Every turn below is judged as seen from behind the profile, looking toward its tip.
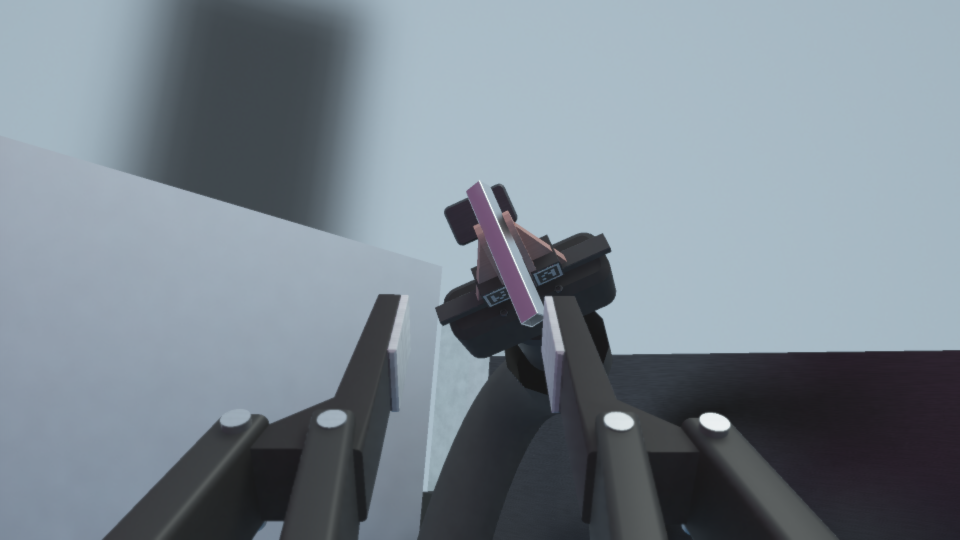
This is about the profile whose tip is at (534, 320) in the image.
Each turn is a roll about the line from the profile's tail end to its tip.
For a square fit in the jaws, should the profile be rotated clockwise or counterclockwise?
Counterclockwise
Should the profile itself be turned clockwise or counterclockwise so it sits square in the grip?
Counterclockwise
